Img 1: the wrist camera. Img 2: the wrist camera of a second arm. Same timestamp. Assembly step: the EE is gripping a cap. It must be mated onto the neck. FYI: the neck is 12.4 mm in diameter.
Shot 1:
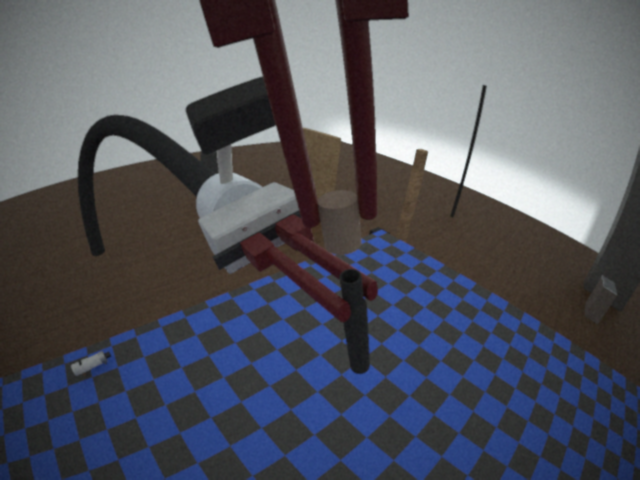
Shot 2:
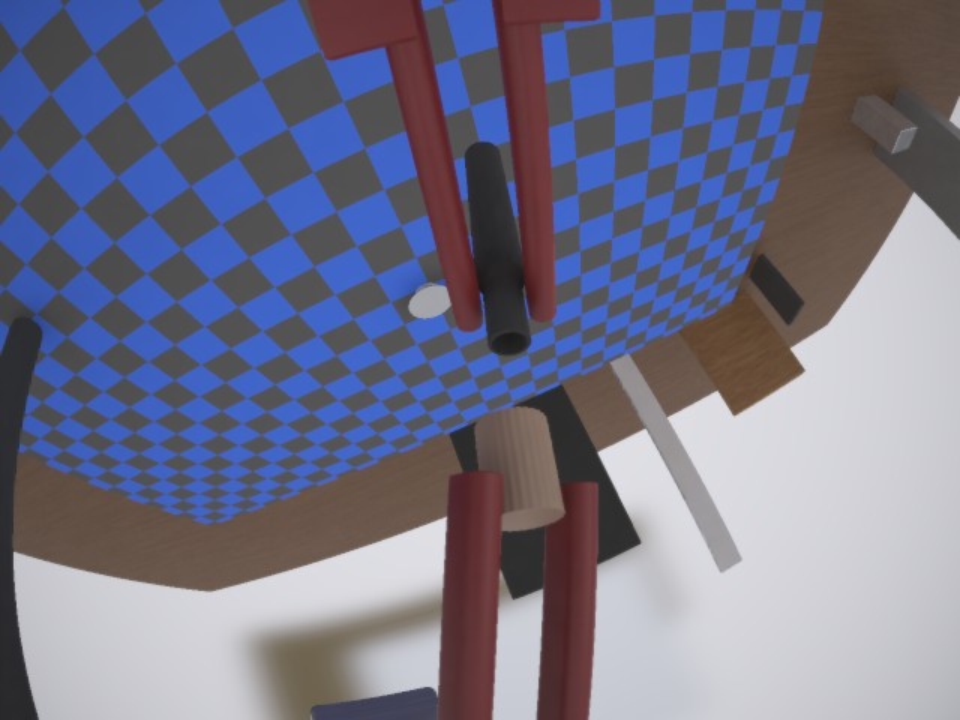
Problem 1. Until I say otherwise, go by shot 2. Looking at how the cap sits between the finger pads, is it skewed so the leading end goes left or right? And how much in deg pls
0°
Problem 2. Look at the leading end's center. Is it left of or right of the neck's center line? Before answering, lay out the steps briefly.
Leading end at (510, 425), neck at (509, 343)
Gap along the axis ≈ 24.8 mm
Pushed straight on, it lands at (501, 345)
Its miss has a component of 8.5 px left
Scale that way ≈ 3.57 px/mm
Offset = 8.5 / 3.57 = 2.4 mm
=> left
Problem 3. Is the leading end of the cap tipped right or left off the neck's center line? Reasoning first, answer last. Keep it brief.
Leading end at (510, 425)
20 mm back along its center line: (522, 500)
If it were straight, that would be at (519, 502)
The difference has a component of 3.0 px right
At about 4.35 px/mm, that's 3.0 / 4.35 = 0.7 mm
Its rear end leans asin(0.7 / 20) = 2° that way, so its leading end points left
=> left
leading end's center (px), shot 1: (343, 243)
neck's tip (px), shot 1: (350, 276)
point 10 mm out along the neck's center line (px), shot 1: (348, 263)
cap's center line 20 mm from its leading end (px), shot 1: (338, 208)
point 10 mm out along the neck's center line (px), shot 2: (513, 373)
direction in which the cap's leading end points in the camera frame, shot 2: [-0.10, -0.80, 0.60]
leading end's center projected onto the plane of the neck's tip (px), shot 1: (347, 279)
